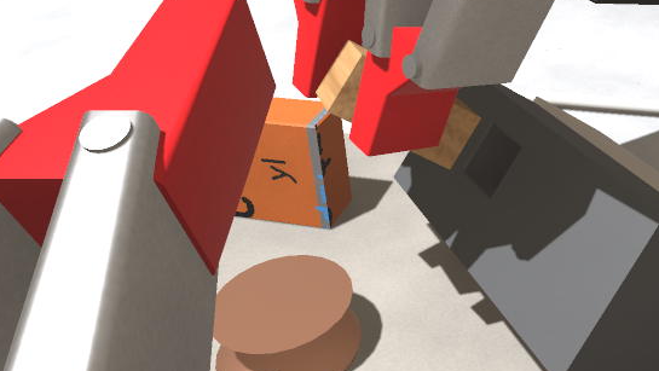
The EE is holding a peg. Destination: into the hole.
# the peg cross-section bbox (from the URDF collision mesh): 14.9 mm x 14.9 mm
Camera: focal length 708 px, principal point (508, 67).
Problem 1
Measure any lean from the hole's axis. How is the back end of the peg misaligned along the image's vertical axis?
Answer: Tilted up
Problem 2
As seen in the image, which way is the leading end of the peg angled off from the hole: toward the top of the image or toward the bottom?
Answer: bottom
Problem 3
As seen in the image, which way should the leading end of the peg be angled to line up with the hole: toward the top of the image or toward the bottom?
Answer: top
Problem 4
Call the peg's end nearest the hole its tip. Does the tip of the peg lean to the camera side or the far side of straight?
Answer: It leans to the camera side, by 7°.
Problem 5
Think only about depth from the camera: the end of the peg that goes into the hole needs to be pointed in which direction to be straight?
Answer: Away from the camera
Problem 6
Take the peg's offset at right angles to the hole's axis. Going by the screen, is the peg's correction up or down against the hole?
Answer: The correction is down on the screen.
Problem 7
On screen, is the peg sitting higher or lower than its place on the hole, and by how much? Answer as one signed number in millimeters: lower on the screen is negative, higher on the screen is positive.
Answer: +2 mm
